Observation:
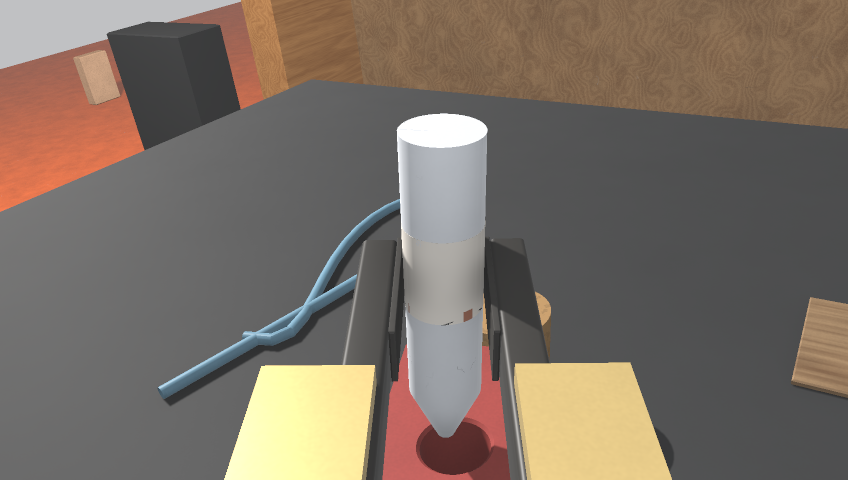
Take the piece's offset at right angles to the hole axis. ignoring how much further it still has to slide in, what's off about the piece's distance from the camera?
it's too far

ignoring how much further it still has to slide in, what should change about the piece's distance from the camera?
make it closer

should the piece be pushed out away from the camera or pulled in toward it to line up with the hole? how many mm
pulled in toward the camera, 3.3 mm

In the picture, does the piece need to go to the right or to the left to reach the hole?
It needs to go to the right.

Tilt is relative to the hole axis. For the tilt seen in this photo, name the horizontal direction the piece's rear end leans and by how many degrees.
Right, 5°

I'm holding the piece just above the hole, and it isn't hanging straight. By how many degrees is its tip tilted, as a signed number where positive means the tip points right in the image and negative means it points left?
-5°

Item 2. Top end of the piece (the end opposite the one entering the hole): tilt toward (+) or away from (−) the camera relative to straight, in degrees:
2°
